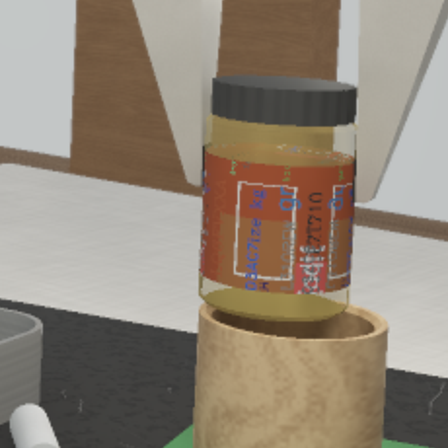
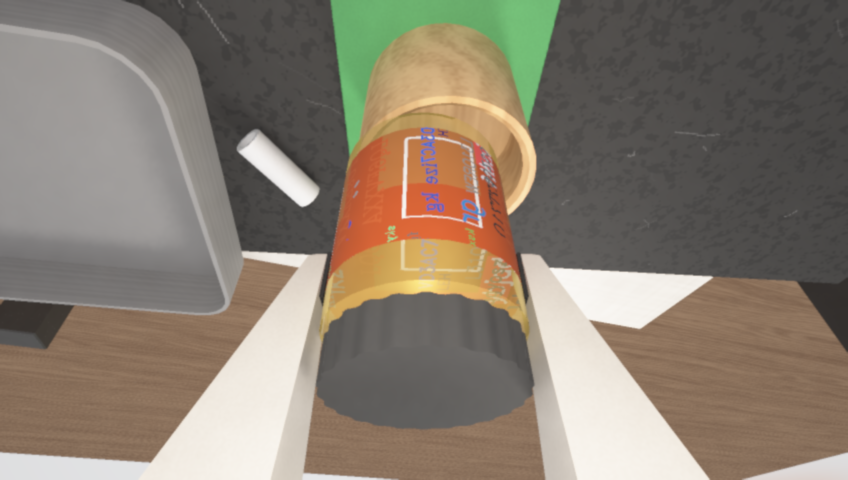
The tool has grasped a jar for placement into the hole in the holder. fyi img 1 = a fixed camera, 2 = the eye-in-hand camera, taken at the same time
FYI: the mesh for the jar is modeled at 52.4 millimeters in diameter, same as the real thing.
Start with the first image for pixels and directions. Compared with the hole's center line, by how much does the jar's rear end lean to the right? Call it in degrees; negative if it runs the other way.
0

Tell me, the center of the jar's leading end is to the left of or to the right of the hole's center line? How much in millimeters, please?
left, 7.0 mm

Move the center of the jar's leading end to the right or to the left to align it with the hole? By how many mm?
right, 7.0 mm

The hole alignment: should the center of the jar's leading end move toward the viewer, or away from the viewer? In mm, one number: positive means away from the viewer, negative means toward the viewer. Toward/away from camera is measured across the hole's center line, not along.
-5.2

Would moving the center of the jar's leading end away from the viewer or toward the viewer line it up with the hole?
toward
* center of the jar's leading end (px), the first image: [272, 303]
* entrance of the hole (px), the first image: [292, 315]
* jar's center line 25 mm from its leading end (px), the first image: [276, 233]
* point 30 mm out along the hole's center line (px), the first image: [296, 230]
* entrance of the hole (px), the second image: [445, 177]
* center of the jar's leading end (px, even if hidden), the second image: [422, 174]
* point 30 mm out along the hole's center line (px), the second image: [448, 239]
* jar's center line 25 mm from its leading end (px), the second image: [423, 226]
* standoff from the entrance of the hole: 2.5 mm
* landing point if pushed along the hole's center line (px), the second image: [422, 170]
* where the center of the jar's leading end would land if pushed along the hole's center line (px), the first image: [272, 310]

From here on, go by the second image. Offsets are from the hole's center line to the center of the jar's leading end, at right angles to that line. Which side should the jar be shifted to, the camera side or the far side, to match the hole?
The far side, 3.7 mm.
